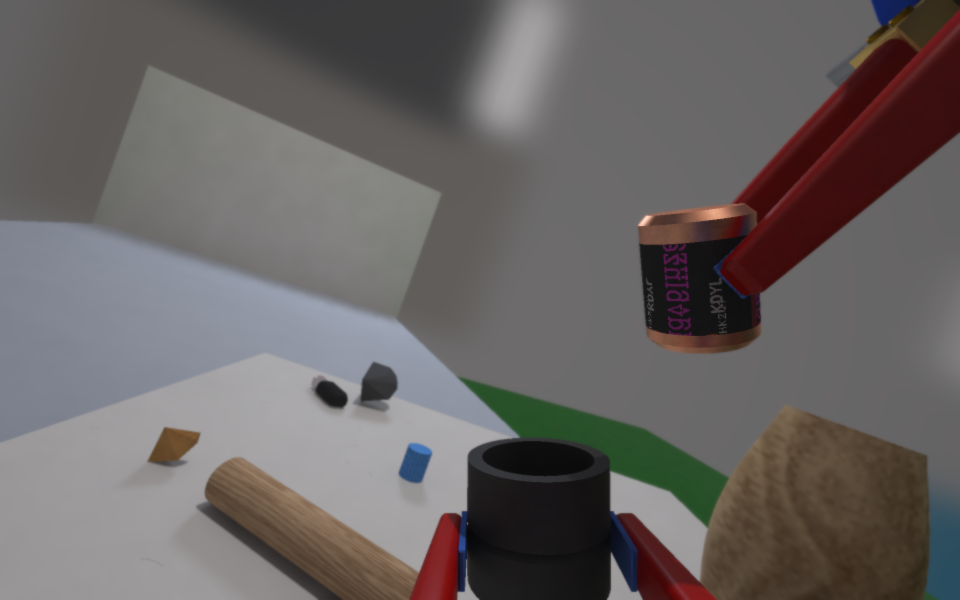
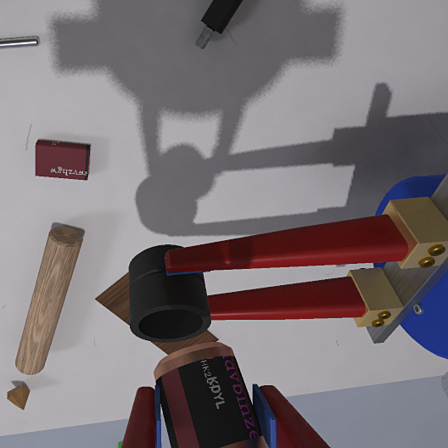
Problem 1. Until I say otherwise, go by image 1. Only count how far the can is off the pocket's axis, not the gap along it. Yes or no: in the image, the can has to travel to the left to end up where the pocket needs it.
Yes
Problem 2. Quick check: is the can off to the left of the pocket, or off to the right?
It's off to the right.
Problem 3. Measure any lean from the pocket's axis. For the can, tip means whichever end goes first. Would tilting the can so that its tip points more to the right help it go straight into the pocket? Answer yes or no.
no
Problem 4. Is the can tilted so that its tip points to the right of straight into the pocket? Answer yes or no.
yes
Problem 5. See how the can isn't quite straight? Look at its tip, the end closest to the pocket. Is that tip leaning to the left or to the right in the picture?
Right
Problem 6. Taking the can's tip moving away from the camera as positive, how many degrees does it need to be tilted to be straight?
-12°
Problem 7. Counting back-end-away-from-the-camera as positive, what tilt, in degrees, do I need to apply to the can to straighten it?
12 degrees
